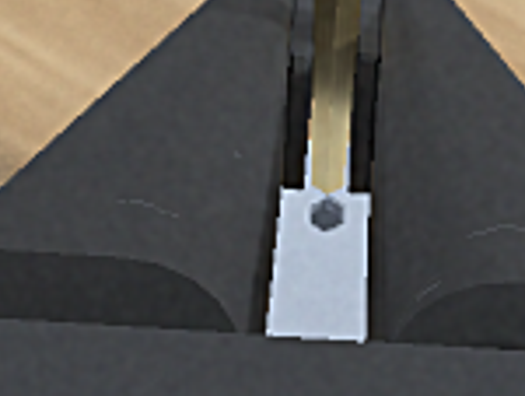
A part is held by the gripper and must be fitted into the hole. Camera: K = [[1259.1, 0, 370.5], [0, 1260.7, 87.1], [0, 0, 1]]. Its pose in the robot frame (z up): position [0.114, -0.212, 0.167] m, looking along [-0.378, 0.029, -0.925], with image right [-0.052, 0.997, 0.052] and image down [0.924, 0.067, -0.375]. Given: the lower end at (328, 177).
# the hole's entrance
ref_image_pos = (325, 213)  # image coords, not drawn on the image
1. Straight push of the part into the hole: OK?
Yes. It's lined up and straight, so push it straight in.
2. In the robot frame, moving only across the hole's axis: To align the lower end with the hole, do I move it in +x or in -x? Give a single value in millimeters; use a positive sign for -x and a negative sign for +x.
0
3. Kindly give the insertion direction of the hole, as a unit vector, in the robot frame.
[0.00, 0.00, -1.00]
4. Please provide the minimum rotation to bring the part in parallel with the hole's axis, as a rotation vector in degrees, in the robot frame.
[0, 0, 0]
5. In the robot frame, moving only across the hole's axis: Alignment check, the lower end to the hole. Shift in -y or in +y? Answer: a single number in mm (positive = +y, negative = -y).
0
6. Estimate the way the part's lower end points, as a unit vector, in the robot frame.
[-0.01, 0.00, -1.00]
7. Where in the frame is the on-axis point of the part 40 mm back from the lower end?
(335, 39)
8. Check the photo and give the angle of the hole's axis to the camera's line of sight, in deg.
16°
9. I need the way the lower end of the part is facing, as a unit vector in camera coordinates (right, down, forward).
[-0.05, 0.37, 0.93]
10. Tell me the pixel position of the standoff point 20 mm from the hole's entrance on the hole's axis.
(328, 164)
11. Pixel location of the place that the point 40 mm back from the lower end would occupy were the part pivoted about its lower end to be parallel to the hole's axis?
(337, 37)
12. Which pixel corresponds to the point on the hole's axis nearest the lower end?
(328, 177)
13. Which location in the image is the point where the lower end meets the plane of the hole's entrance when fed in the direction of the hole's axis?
(325, 213)
